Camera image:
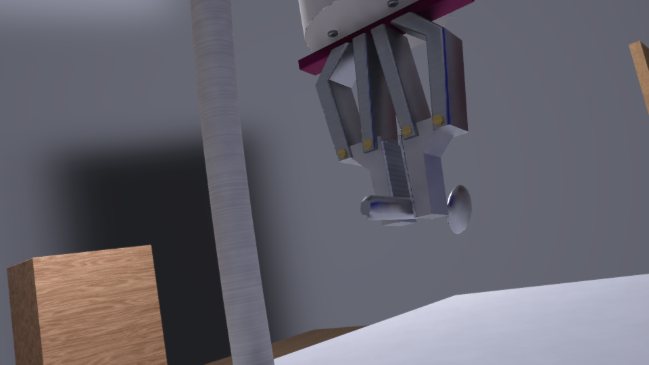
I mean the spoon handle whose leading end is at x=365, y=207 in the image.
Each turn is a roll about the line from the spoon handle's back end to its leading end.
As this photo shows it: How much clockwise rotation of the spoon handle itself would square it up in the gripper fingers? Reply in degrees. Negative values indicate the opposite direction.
-17
